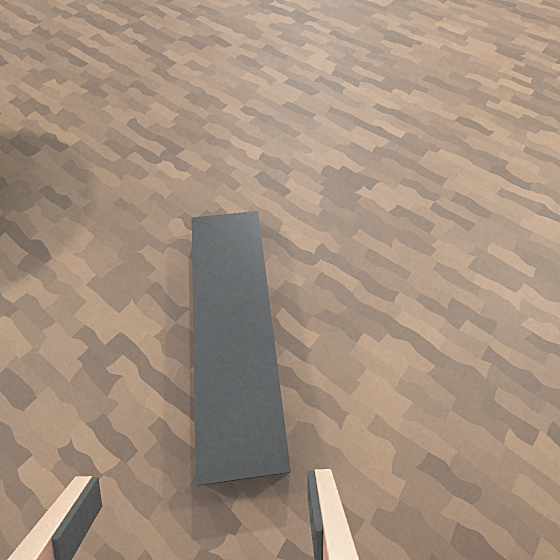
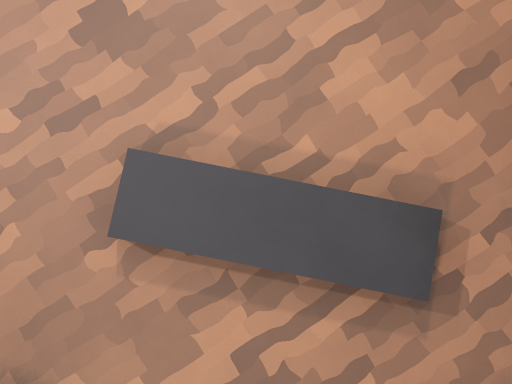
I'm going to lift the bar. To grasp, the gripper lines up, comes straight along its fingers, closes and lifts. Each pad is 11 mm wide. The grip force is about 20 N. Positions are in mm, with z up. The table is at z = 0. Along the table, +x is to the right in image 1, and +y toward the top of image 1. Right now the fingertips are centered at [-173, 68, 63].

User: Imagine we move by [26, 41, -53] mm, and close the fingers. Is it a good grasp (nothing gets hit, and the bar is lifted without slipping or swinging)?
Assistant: No.
